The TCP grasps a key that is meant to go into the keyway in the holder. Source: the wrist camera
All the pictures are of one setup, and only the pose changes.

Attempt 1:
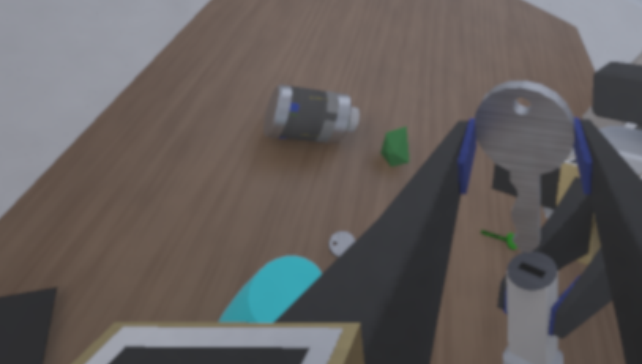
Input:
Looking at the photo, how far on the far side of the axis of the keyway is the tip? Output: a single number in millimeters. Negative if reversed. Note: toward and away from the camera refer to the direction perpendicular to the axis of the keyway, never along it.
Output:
-0.6
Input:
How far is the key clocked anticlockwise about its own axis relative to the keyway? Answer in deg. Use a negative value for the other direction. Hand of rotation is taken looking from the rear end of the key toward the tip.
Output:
16
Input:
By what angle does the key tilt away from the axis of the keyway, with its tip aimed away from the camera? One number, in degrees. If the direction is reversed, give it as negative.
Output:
8

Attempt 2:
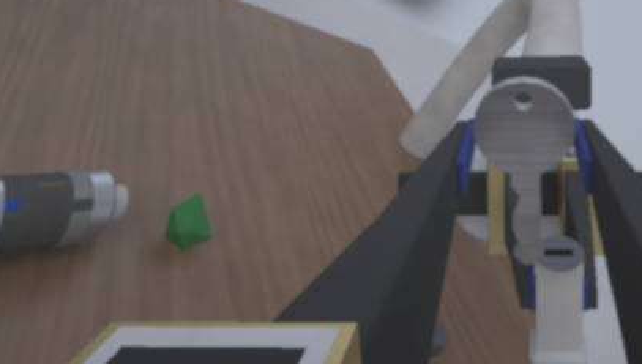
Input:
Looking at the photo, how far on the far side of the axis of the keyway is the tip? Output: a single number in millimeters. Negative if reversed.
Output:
-3.6
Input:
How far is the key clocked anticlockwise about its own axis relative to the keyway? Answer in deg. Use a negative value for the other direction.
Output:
-1
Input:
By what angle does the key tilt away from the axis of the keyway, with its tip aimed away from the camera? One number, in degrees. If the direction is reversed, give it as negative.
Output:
3
